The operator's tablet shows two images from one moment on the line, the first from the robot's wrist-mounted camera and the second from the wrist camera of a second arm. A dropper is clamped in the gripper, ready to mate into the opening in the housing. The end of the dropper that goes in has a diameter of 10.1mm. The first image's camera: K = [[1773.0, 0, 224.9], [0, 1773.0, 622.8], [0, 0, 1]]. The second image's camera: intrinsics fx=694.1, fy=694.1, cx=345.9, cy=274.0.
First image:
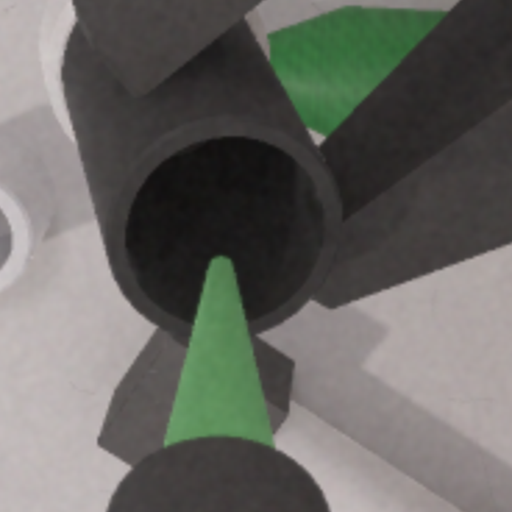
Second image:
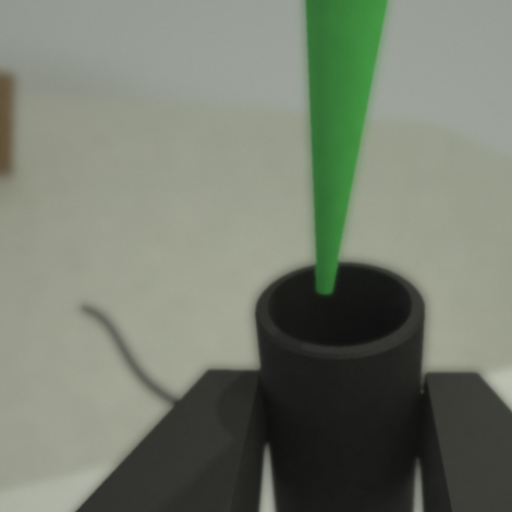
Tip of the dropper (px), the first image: [221, 267]
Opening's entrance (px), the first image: [225, 234]
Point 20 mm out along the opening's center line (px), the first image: [268, 340]
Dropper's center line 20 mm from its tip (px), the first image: [220, 381]
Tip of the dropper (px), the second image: [324, 290]
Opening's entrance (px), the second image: [339, 302]
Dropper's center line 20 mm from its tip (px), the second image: [336, 128]
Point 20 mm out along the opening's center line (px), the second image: [336, 144]
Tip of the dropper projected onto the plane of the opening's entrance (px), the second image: [324, 293]
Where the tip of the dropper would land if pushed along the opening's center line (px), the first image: [220, 265]
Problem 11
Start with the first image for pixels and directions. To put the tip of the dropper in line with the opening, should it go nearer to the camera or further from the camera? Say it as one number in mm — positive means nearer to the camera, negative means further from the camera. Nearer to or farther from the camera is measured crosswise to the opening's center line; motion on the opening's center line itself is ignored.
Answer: 2.5
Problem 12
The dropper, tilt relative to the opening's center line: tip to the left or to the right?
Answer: Right
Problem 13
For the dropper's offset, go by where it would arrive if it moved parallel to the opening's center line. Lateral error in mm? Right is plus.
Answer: -1.4 mm
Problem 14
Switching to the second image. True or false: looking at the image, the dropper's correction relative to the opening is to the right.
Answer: True
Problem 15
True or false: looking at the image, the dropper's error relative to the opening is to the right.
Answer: False
